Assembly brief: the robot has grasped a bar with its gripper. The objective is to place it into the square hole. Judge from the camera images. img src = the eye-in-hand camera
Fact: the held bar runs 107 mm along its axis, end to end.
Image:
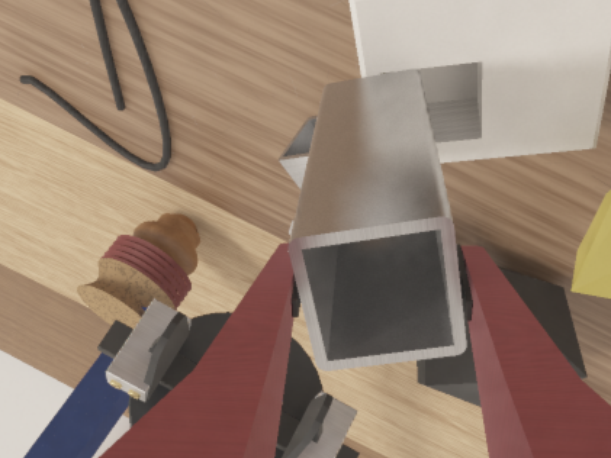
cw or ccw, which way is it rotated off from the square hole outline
ccw

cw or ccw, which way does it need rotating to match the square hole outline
cw

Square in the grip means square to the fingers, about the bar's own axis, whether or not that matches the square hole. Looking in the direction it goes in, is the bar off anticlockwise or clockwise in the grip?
anticlockwise

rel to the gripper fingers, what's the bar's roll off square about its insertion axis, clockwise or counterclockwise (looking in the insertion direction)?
counterclockwise

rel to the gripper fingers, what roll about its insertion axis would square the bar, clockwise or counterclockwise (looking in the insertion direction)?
clockwise

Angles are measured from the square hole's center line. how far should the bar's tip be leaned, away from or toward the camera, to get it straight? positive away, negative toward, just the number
-25°

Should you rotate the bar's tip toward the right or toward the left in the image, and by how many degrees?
Toward the right, 2°

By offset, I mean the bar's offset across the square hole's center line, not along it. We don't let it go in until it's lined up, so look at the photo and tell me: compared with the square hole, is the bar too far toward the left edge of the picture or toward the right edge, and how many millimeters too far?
Toward the left edge, 17.4 mm
